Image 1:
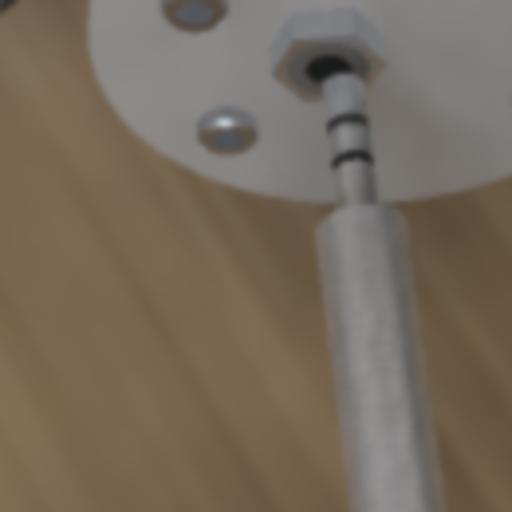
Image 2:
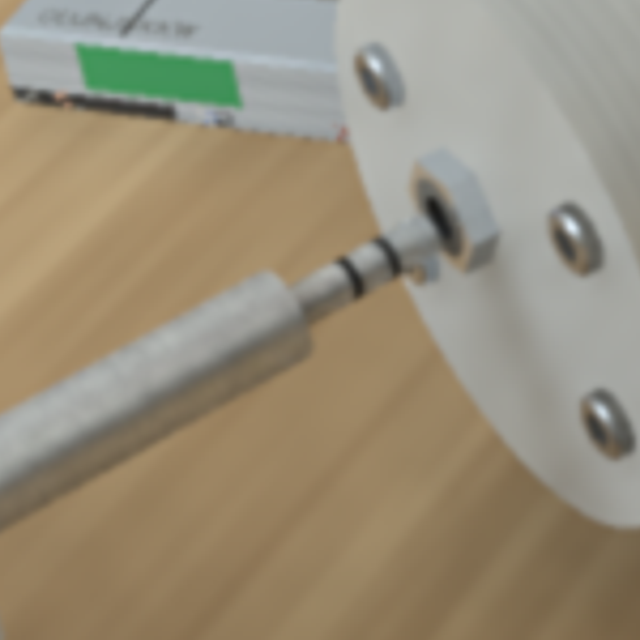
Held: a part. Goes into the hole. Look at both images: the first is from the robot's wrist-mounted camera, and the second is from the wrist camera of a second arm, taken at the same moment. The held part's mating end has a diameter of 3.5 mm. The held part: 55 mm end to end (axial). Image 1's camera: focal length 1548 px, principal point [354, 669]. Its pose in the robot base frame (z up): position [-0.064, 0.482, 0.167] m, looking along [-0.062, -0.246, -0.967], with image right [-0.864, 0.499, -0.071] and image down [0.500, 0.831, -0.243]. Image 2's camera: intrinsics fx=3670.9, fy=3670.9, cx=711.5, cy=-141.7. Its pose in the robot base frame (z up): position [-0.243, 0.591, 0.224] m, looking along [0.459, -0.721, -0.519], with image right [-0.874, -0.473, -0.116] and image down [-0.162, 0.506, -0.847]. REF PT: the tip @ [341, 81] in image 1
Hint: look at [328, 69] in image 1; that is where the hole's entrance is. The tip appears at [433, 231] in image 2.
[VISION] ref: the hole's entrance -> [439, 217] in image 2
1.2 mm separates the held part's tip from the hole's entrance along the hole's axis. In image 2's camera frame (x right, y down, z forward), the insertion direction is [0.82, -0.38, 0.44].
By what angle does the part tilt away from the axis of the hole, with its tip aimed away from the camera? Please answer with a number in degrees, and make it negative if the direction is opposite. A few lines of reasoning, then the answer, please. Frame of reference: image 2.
Tip at [433, 231]
30 mm back along its center line: [106, 414]
If it were straight, that would be at [94, 400]
The difference has a component of 4.1 px towards the camera
At about 3.26 px/mm, that's 4.1 / 3.26 = 1.3 mm
Its rear end leans asin(1.3 / 30) = 2° that way, so its tip points away from the camera
Answer: 2
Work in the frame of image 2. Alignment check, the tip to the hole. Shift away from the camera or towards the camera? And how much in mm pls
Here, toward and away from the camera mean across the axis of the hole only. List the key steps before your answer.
Image 2: tip at [433, 231], hole at [439, 217]
Image 1: tip at [341, 81], hole at [328, 69]
Let g be the gap along the axis, d the offset away from image 2's camera, and s the offset downward in image 2
s ≈ 0.7 mm
In image 2 it looks 0.9 mm out along the axis: 0.94 g + 0.34 d = 0.9
In image 1 it looks 1.1 mm across the axis (right is positive): -0.75 d + 0.66 s = 1.1
Solving: g = 1.3 mm, d = -0.9 mm
Answer: away, 0.9 mm
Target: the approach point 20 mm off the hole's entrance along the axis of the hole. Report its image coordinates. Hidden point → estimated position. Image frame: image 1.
[341, 282]
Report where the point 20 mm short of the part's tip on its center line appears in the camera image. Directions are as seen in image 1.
[369, 294]
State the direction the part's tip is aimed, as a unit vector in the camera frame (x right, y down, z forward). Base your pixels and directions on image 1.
[-0.12, -0.96, 0.24]
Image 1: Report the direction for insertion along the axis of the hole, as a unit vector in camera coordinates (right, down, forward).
[-0.06, -0.97, 0.25]
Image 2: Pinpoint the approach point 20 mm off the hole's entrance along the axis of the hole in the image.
[218, 328]
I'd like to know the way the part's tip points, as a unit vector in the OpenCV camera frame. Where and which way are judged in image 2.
[0.78, -0.41, 0.48]
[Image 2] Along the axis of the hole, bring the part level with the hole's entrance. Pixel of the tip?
[446, 224]
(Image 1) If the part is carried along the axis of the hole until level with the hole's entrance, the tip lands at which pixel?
[341, 69]
